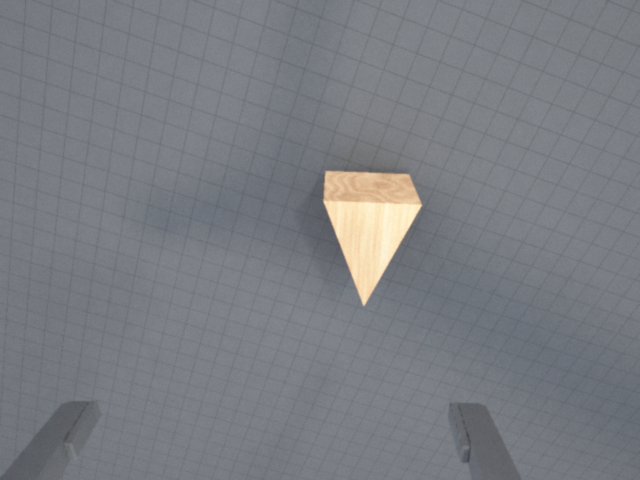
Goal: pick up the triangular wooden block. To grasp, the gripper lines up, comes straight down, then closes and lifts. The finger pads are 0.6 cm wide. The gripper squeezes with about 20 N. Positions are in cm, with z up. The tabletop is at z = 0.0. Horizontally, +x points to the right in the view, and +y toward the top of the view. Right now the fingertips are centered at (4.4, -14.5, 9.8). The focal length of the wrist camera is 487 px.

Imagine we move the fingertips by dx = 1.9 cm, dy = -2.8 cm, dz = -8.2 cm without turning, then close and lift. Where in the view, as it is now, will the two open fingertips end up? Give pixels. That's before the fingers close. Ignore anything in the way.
(234, 318) and (445, 318)

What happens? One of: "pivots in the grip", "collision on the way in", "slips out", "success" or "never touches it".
never touches it

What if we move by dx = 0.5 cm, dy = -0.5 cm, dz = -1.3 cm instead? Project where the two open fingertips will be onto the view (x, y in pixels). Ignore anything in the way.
(138, 388) and (453, 389)

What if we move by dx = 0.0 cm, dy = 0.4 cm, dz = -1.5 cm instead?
(119, 360) and (439, 360)

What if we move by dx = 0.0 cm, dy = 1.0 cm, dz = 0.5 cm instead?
(82, 392) and (457, 394)

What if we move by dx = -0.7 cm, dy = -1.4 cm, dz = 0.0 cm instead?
(85, 444) and (416, 447)
